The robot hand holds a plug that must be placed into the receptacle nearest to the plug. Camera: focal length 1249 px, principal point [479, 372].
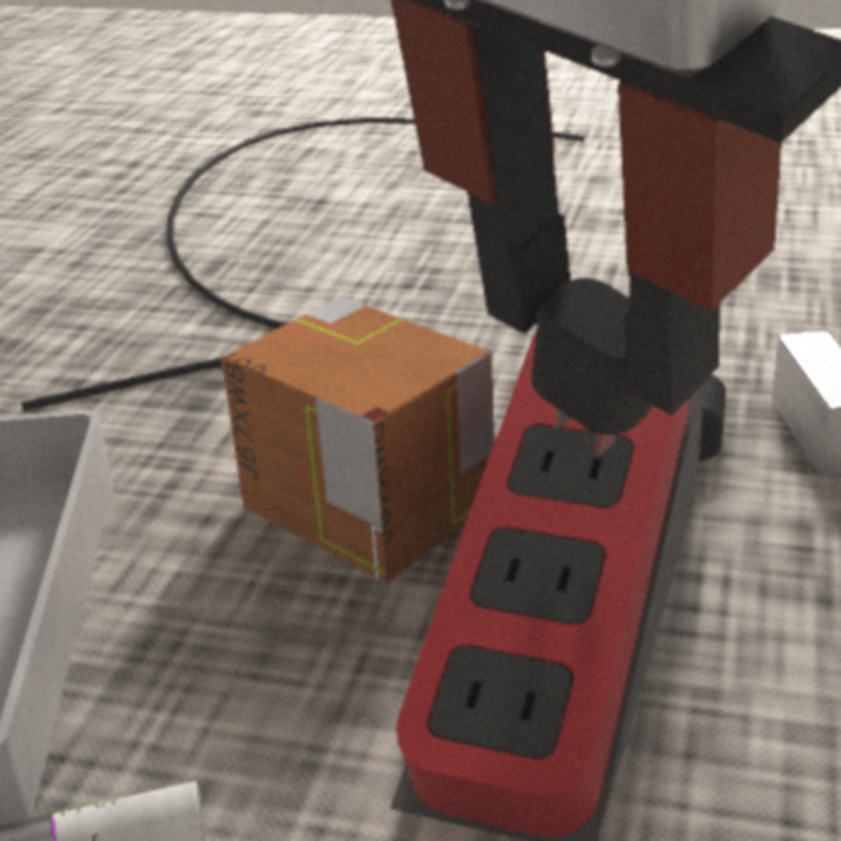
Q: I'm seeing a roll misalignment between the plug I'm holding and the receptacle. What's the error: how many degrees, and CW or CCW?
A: 26° CW
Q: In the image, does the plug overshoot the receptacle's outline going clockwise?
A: Yes.
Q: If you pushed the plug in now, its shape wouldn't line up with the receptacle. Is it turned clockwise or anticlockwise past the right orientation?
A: It's turned clockwise past it.
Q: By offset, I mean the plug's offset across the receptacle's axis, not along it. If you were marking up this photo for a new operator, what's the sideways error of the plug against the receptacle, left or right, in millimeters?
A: Right, 4.0 mm
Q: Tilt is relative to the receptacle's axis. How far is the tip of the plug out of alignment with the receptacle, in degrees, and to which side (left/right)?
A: 10 degrees, left
